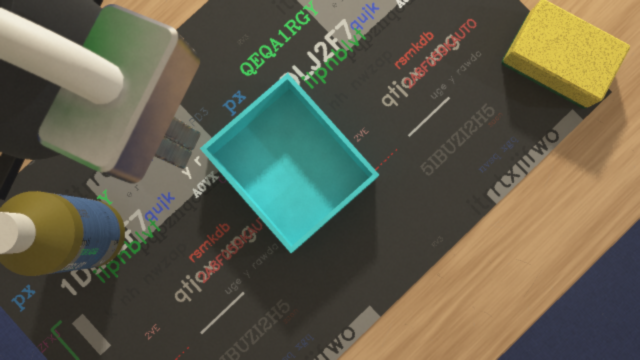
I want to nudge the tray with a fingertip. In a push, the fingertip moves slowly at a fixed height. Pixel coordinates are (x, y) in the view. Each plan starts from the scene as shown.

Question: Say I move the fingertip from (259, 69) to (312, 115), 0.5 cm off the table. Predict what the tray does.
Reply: It slides, and turns clockwise by about 25° (seen from above).

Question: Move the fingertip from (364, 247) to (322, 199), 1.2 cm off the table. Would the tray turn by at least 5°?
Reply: No

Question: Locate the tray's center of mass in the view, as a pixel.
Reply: (290, 165)

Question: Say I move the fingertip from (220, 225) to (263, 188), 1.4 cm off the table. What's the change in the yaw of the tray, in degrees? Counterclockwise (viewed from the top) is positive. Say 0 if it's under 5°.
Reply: 0

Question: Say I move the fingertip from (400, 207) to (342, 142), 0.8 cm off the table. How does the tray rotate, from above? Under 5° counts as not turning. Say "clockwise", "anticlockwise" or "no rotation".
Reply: anticlockwise

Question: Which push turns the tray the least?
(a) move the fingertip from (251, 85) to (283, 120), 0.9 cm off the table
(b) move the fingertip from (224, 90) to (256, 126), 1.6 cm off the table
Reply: (b)
